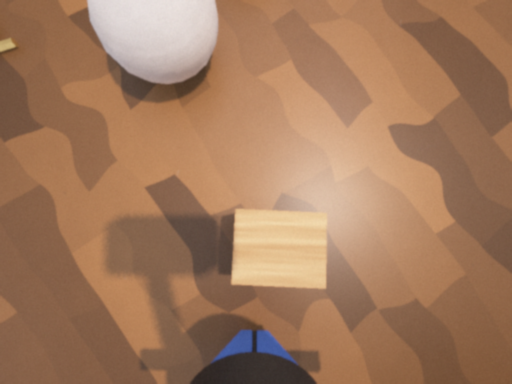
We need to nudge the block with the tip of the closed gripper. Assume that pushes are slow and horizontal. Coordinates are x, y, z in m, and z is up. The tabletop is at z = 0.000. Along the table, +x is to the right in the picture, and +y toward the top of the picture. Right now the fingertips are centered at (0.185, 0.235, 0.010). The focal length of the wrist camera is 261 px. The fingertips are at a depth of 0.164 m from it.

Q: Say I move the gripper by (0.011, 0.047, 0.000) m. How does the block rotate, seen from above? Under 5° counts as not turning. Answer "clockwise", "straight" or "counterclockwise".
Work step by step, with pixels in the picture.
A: The push goes from (254, 338) to (270, 262).
In the picture, it goes mostly up.
The center of mass is at (276, 244).
The push's line passes through the center of mass.
Pushing up, through the center of mass, slides it with almost no turn.
Answer: straight
